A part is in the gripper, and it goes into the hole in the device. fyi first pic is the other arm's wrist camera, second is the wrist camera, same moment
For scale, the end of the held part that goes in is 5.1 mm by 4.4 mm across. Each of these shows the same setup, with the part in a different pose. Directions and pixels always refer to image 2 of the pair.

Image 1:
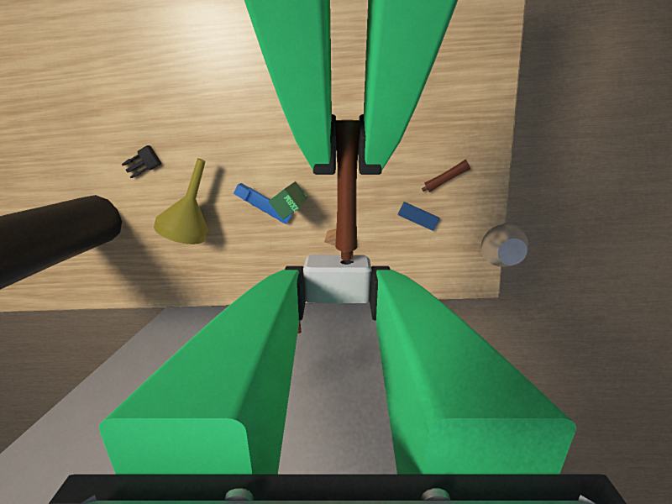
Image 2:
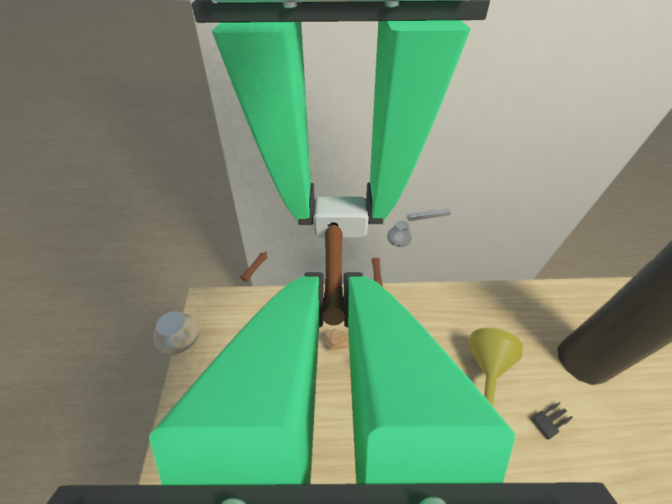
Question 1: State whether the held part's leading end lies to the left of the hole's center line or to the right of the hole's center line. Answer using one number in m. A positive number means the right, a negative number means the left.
0.0000
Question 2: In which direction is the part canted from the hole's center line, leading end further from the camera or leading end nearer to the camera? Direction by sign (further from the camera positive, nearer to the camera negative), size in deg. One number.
0
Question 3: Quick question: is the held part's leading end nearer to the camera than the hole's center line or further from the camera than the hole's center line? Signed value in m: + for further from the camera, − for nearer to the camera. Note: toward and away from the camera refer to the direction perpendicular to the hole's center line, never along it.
0.0000
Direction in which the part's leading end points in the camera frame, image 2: [-0.01, -0.71, 0.71]

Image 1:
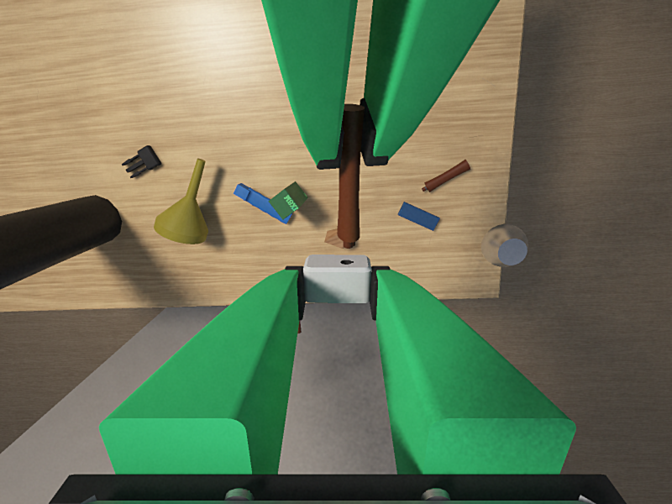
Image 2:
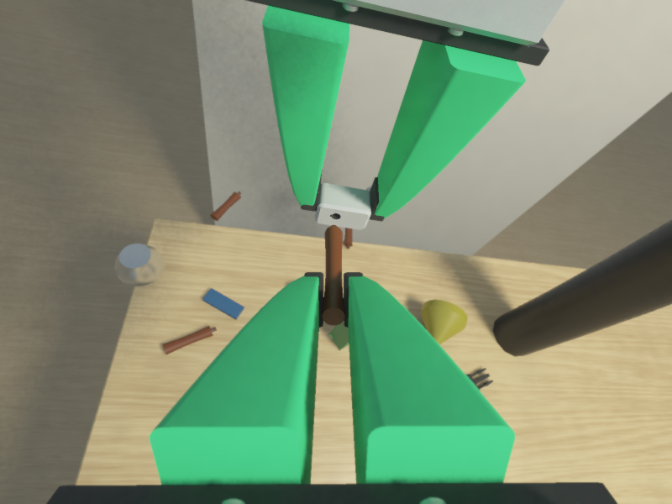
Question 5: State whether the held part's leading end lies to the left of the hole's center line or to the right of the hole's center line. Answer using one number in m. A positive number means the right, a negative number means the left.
-0.0010
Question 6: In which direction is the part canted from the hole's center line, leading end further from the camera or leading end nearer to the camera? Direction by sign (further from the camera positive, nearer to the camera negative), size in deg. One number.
11
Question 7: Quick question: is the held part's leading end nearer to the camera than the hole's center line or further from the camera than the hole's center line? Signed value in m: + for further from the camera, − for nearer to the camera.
0.0009
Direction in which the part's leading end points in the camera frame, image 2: [-0.01, -0.71, 0.71]

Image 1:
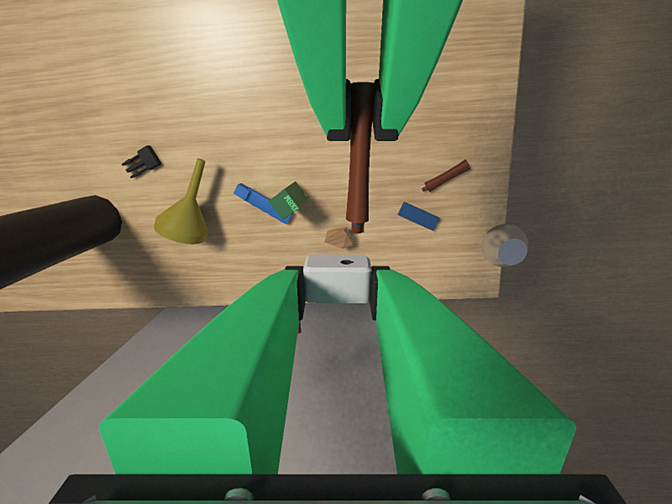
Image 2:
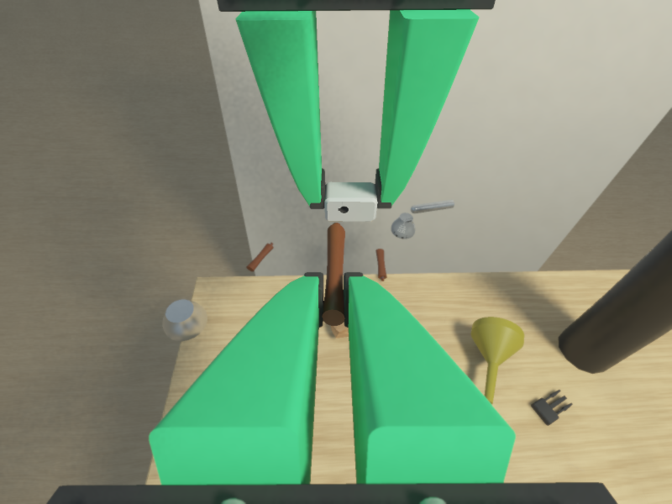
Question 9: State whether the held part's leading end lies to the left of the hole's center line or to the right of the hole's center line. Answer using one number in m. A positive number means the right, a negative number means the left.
-0.0041
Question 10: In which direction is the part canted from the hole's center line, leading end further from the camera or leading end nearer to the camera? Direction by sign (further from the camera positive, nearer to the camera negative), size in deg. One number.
-2
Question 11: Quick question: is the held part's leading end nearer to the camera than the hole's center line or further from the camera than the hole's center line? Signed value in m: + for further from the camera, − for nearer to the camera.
-0.0009
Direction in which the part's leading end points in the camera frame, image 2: [0.02, -0.74, 0.67]

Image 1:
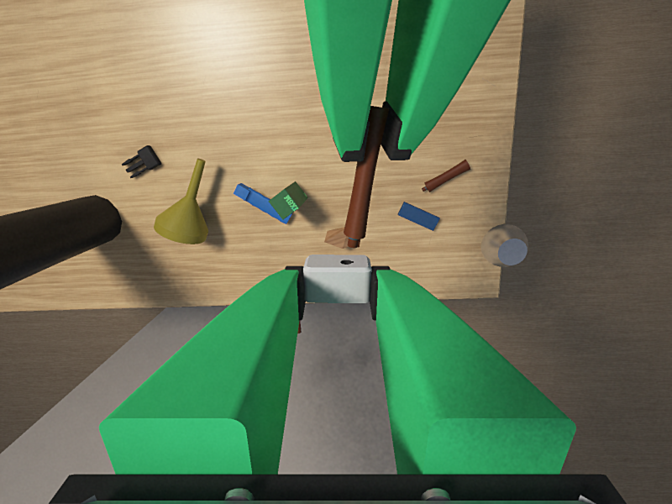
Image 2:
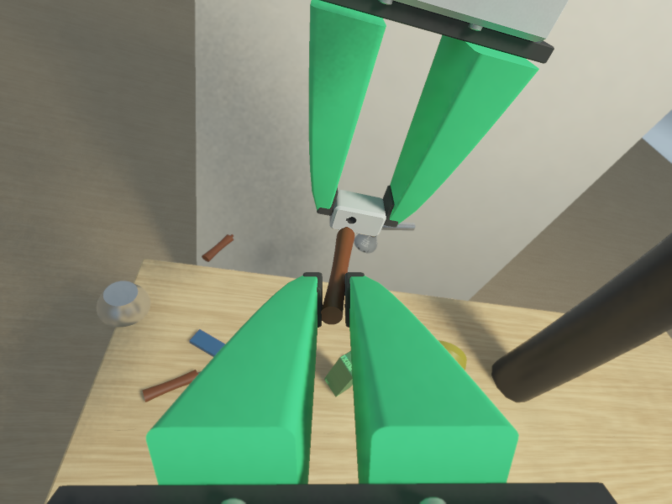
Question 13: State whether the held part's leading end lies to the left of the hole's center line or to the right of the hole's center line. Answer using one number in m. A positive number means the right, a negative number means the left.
-0.0029
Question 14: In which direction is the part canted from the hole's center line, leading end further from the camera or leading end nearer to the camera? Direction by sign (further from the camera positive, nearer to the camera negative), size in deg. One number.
2
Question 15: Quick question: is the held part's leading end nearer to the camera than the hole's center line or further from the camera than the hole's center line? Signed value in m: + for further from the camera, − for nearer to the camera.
0.0006
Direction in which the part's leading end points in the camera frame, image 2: [0.13, -0.68, 0.72]

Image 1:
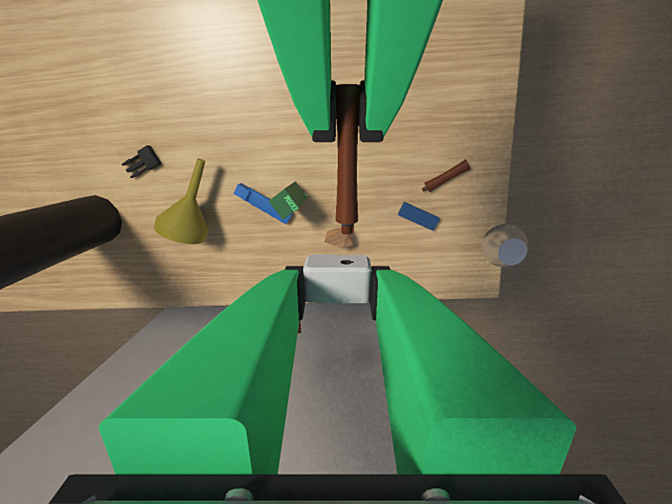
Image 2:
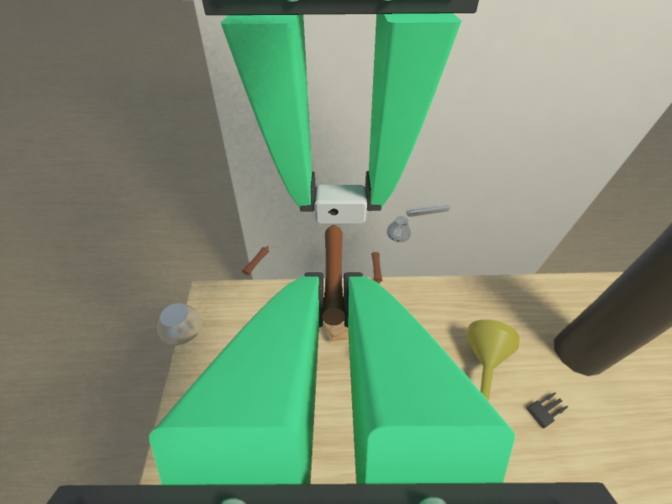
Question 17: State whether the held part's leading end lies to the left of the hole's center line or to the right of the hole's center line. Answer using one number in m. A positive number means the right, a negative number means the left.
-0.0001
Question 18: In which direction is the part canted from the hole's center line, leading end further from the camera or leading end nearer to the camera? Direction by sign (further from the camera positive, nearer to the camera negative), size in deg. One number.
0
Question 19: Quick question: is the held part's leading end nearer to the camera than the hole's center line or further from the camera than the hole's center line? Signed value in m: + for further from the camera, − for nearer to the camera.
-0.0001
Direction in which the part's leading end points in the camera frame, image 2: [-0.01, -0.71, 0.71]

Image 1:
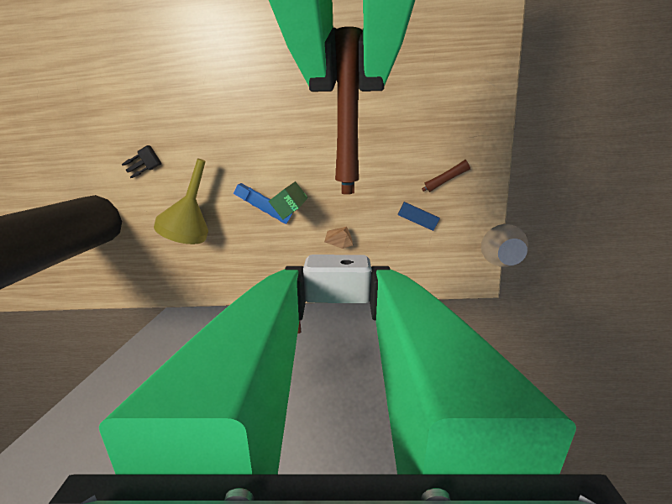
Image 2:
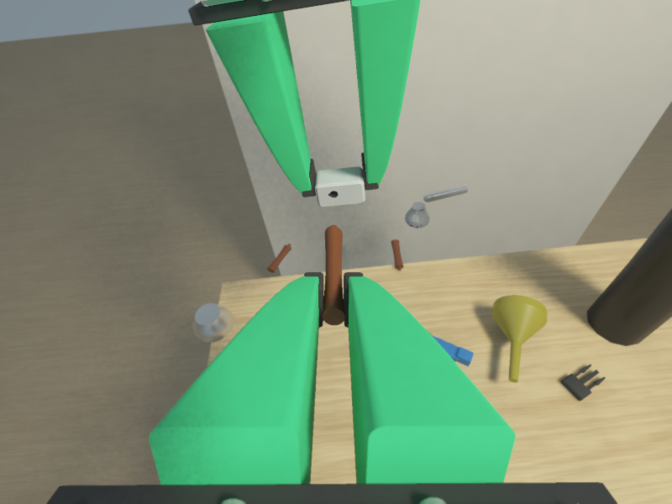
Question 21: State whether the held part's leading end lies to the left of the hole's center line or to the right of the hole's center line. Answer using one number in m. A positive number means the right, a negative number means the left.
0.0000
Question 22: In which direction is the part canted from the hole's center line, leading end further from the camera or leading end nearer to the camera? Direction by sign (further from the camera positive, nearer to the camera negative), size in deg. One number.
0
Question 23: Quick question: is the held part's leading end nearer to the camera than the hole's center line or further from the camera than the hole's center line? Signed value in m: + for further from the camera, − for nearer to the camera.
-0.0002
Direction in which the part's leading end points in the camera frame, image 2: [-0.01, -0.71, 0.71]
